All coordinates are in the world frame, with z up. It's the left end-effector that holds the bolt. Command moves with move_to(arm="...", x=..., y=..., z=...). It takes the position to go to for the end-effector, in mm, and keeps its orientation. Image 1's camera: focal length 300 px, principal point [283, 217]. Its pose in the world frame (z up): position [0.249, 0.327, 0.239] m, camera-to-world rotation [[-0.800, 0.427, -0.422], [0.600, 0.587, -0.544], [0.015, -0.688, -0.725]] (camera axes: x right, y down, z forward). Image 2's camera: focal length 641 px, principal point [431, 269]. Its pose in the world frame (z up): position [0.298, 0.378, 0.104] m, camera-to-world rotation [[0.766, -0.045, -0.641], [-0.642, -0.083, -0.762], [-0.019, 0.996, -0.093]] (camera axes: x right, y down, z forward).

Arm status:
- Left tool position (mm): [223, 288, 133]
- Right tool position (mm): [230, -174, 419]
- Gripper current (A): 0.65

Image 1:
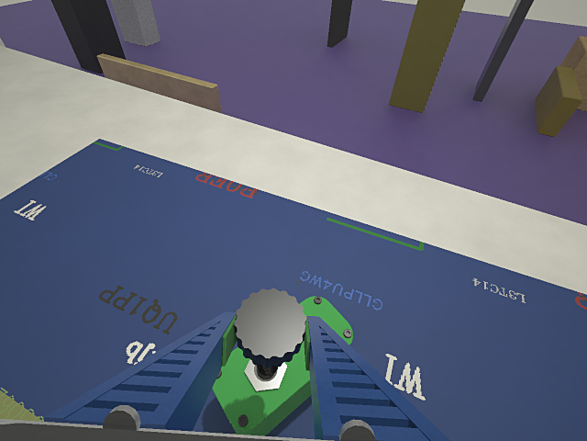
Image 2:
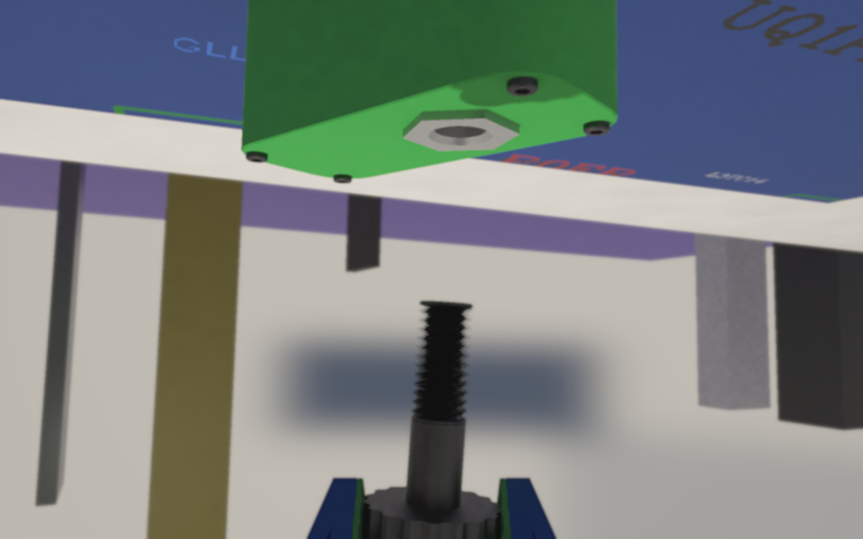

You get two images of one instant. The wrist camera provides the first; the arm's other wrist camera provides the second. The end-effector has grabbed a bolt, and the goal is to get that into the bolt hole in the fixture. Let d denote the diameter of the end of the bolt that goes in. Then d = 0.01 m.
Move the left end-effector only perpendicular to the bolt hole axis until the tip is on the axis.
move_to(arm="left", x=220, y=280, z=133)

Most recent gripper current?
0.65 A
